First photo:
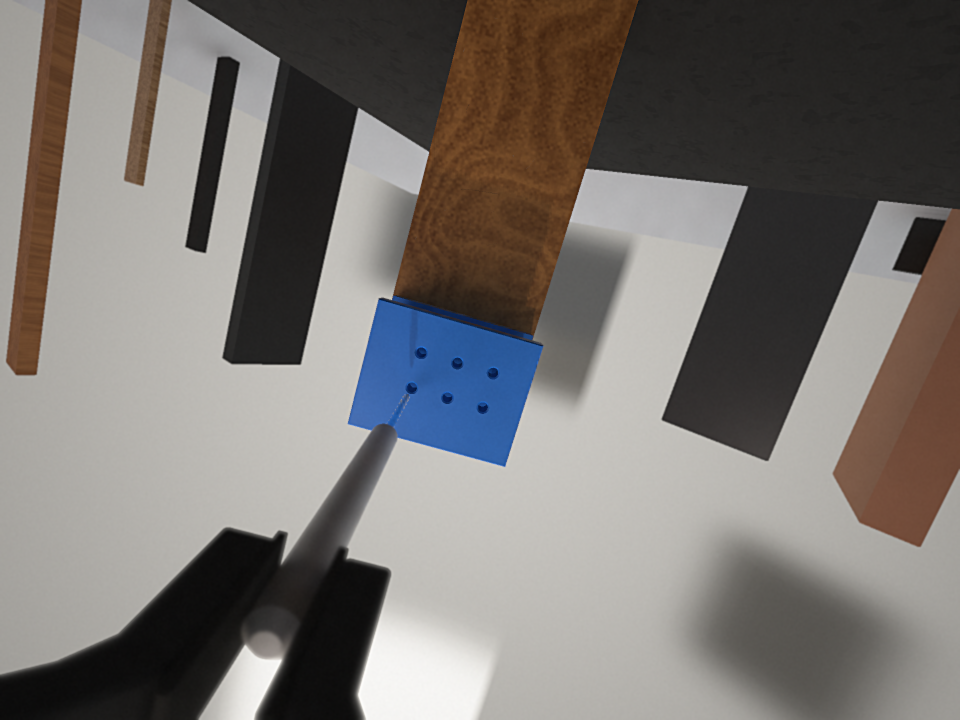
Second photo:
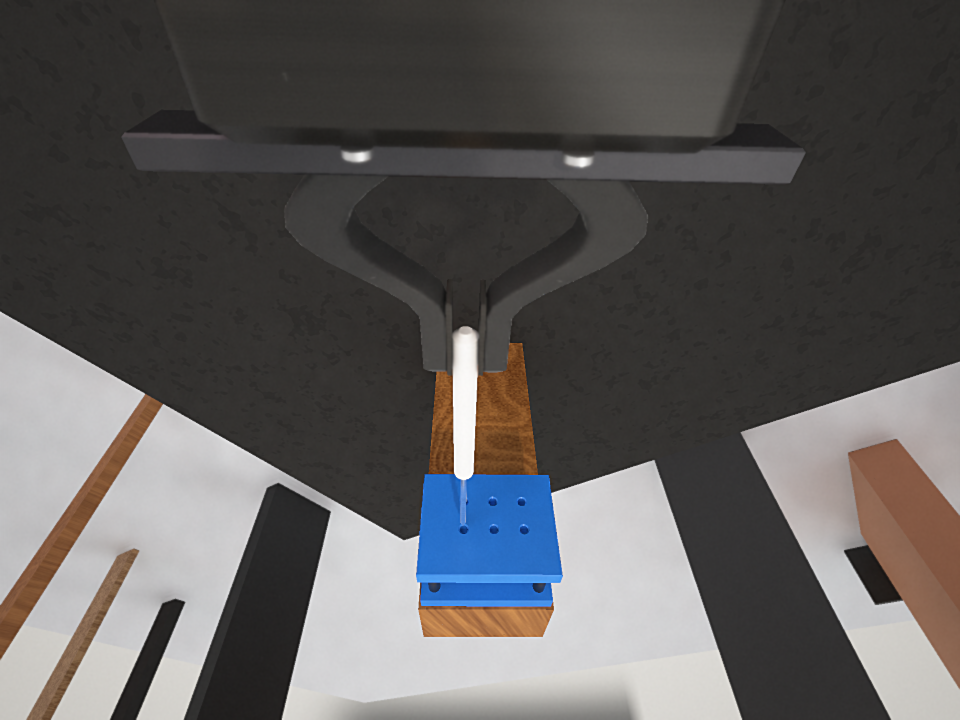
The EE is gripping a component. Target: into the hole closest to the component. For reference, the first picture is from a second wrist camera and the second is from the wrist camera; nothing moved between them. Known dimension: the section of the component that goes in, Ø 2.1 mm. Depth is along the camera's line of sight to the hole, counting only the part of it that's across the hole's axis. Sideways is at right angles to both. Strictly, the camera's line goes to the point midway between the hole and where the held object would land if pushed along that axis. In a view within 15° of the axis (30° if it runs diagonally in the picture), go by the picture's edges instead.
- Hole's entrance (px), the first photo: (411, 387)
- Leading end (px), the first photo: (408, 394)
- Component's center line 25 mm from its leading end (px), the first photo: (394, 418)
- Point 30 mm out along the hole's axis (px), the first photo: (396, 414)
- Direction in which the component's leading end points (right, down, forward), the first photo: [0.00, -0.18, 0.98]
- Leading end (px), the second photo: (463, 525)
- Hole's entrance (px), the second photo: (463, 528)
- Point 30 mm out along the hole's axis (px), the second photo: (463, 490)
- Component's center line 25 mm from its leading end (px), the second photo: (463, 493)
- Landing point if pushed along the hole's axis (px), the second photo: (462, 531)
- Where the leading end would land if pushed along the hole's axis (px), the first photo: (410, 390)
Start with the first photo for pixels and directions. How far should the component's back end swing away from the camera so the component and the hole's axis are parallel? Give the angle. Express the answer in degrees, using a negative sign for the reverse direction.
0
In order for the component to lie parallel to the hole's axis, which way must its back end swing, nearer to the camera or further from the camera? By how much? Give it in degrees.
0°
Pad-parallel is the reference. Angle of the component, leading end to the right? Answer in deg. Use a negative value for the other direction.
0
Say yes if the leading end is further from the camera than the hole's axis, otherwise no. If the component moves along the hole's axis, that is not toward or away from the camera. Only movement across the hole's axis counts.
Yes
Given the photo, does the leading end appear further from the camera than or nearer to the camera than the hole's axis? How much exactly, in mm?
1 mm further
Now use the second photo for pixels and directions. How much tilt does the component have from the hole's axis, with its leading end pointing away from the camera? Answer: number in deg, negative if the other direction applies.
0
